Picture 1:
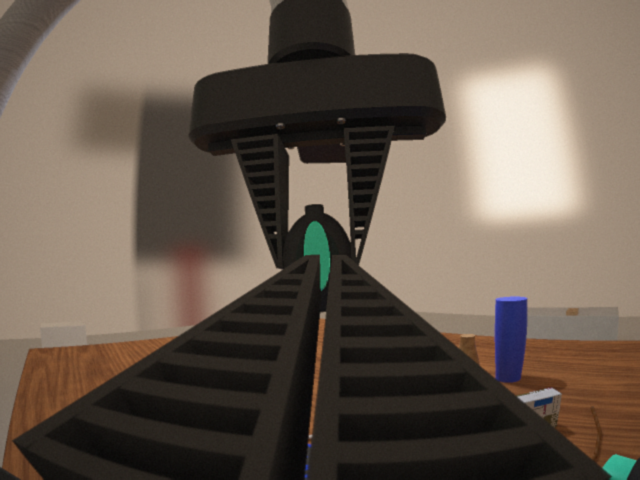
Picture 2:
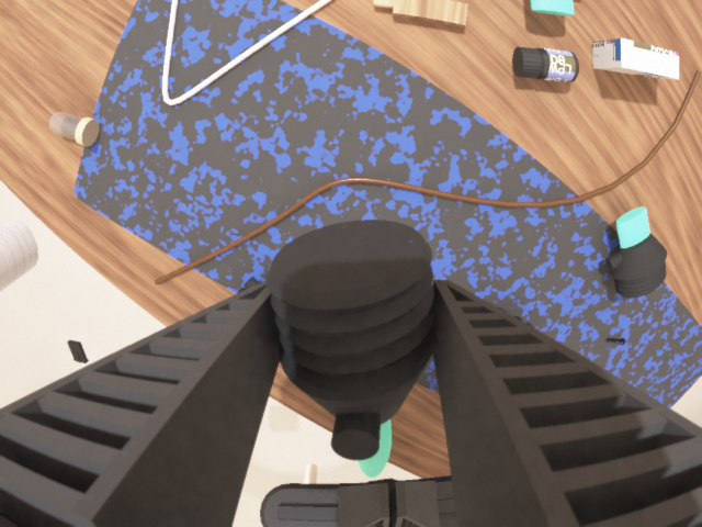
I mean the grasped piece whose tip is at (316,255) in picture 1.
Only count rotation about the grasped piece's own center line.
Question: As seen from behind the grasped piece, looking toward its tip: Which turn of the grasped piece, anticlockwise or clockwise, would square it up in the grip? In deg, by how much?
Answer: 2.1° anticlockwise

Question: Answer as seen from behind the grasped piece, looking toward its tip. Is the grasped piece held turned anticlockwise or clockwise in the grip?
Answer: clockwise

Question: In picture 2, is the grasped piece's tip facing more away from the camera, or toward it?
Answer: away

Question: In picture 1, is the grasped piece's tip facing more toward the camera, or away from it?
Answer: toward
